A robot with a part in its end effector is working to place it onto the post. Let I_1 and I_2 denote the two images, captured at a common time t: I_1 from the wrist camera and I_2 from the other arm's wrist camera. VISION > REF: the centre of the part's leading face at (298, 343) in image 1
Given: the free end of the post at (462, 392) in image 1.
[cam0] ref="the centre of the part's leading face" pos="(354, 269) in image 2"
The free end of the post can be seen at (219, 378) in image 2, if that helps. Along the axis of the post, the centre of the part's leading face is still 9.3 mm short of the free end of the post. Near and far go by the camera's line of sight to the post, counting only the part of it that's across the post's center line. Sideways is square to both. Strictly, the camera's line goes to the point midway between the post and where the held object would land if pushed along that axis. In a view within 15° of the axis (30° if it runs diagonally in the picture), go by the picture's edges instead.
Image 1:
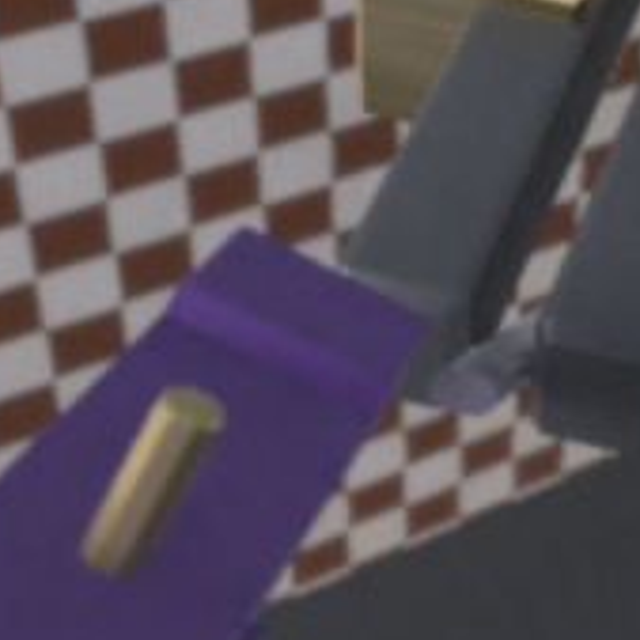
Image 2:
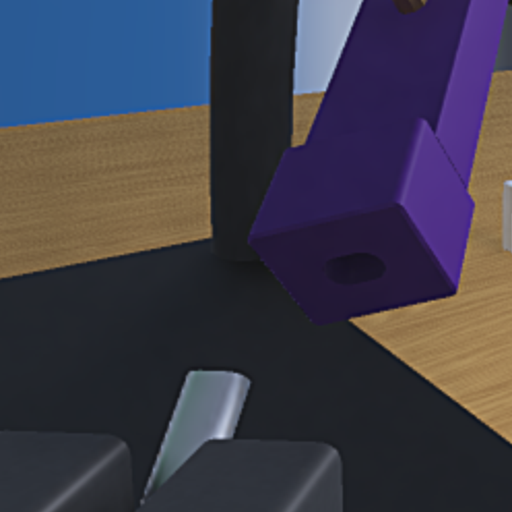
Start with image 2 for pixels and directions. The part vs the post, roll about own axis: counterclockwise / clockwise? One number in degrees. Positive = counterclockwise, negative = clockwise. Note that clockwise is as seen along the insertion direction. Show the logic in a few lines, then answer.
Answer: Across its leading end, its midline runs from (279, 285) to (430, 251)
Matched to the post, that would run from (270, 270) to (437, 267)
So it's rolled about 16° clockwise
Answer: -16
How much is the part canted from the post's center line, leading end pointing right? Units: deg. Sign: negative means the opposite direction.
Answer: -2
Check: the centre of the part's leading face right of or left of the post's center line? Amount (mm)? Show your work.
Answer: Leading end at (354, 269), post at (219, 378)
Gap along the axis ≈ 9.3 mm
Pushed straight on, it lands at (326, 369)
Its miss has a component of 99.7 px right
Scale that way ≈ 12.84 px/mm
Offset = 99.7 / 12.84 = 7.8 mm
Answer: 7.8 mm right
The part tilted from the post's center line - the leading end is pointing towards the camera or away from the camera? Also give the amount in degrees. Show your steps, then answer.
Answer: Leading end at (354, 269)
30 mm back along its center line: (417, 62)
If it were straight, that would be at (426, 15)
The difference has a component of 41.5 px away from the camera
At about 5.94 px/mm, that's 41.5 / 5.94 = 7.0 mm
Its rear end leans asin(7.0 / 30) = 13° that way, so its leading end points towards the camera
Answer: 13 degrees towards
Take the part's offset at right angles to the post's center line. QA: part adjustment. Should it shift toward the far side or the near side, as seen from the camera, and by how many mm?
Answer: Far side, 6.5 mm
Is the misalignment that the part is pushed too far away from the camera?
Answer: No
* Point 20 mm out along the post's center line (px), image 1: (384, 449)
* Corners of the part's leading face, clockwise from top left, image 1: (241, 219), (435, 318), (354, 463), (162, 368)
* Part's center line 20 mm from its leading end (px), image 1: (194, 475)
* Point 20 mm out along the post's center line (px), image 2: (287, 180)
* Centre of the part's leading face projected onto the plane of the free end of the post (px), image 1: (341, 323)
